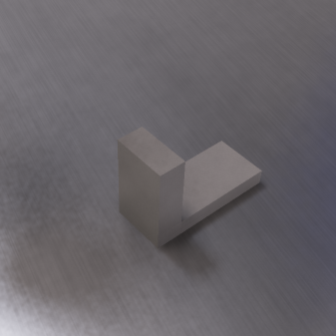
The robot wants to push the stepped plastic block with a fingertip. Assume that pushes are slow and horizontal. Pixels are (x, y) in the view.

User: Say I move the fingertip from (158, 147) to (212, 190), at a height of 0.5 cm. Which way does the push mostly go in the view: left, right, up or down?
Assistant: right

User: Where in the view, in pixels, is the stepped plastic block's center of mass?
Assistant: (172, 186)

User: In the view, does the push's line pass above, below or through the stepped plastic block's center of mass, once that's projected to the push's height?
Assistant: Above it

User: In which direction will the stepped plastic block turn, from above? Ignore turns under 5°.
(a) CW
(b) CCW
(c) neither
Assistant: a
